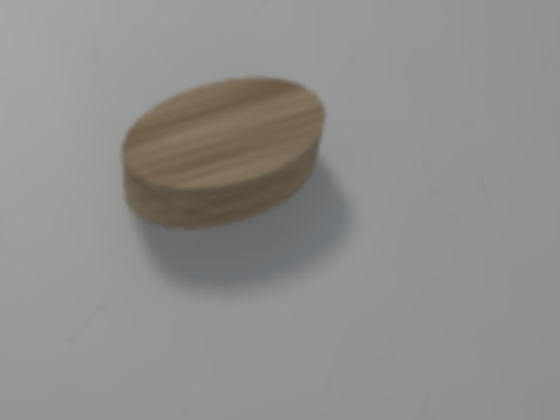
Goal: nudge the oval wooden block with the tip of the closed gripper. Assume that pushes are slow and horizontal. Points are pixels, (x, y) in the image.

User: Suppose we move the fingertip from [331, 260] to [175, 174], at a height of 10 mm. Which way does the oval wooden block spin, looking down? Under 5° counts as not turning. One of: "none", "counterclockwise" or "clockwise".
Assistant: clockwise
